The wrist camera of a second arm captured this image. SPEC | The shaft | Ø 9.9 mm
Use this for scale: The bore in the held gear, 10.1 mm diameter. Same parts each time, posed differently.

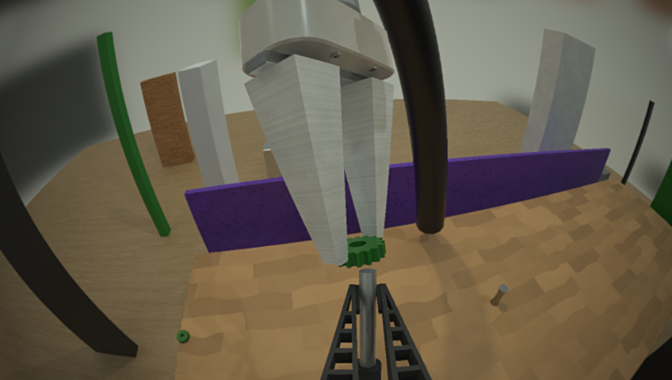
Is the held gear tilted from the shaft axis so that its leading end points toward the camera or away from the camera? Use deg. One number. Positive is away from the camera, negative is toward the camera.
+8.8
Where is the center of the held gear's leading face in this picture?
[359, 256]
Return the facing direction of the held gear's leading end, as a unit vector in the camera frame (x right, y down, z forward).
[0.15, 0.98, 0.13]

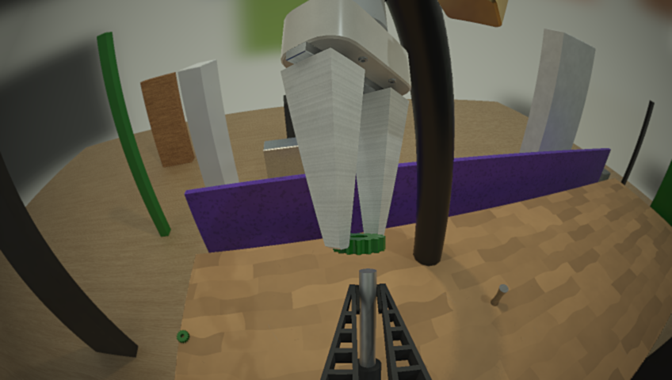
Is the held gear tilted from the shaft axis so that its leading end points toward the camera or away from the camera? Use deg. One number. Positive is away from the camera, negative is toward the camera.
0.0
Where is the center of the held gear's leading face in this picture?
[359, 249]
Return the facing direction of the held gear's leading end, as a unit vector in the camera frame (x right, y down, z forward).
[0.02, 1.00, -0.02]

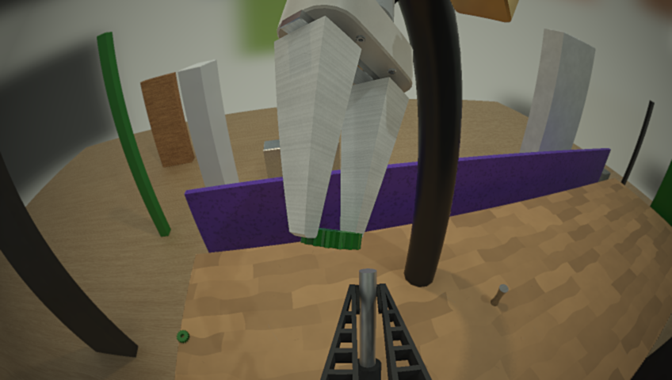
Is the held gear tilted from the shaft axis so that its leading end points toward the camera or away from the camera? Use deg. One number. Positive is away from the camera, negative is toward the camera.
-5.5
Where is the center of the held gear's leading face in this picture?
[330, 245]
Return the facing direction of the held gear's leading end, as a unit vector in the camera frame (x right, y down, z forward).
[-0.11, 0.99, -0.11]

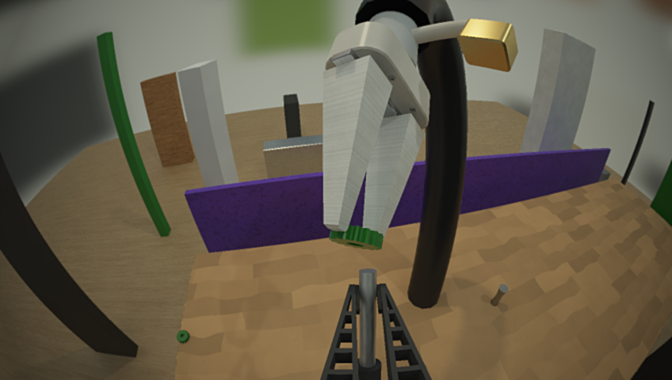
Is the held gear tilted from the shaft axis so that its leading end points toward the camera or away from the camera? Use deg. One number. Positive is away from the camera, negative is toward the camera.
-18.1
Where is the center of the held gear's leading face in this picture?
[355, 244]
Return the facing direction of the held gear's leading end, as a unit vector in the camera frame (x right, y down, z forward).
[-0.20, 0.93, -0.31]

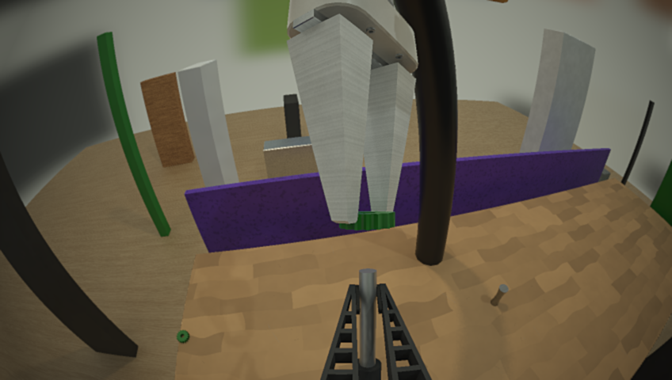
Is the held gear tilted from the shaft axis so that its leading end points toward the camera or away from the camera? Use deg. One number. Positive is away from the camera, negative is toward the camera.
0.0
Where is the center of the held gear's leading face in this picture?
[367, 227]
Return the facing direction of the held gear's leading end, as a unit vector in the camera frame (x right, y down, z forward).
[0.02, 1.00, -0.02]

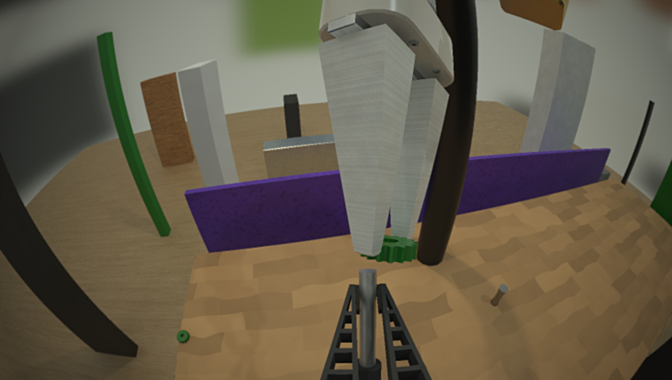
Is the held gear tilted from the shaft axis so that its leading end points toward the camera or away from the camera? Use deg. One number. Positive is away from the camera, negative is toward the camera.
+2.9
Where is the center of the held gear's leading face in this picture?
[387, 254]
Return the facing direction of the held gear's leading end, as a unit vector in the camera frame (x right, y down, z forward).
[-0.06, 1.00, 0.04]

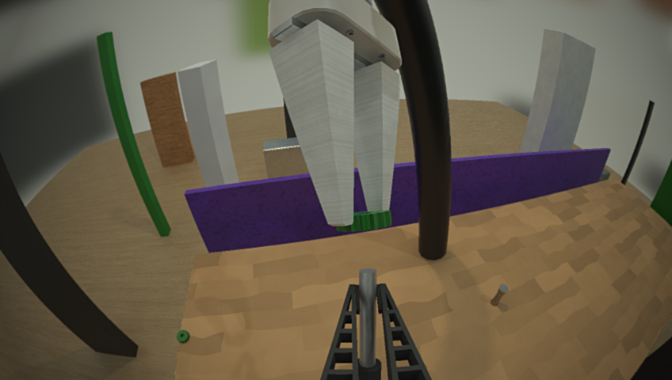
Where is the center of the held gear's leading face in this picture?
[364, 227]
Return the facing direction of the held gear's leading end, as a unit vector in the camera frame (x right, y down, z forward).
[0.11, 0.99, -0.02]

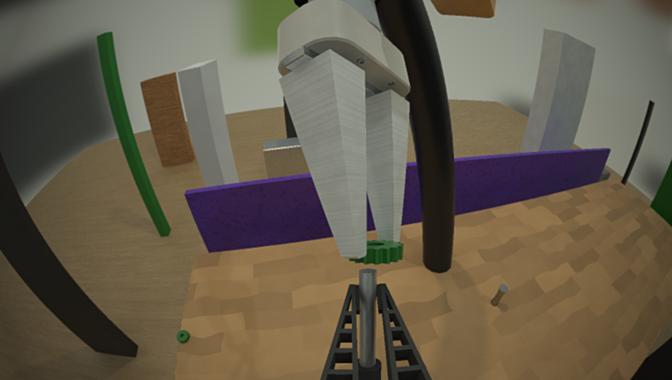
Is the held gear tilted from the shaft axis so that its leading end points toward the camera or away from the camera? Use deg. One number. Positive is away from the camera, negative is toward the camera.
0.0
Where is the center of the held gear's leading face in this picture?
[375, 258]
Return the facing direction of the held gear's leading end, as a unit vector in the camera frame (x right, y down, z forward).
[0.02, 1.00, -0.02]
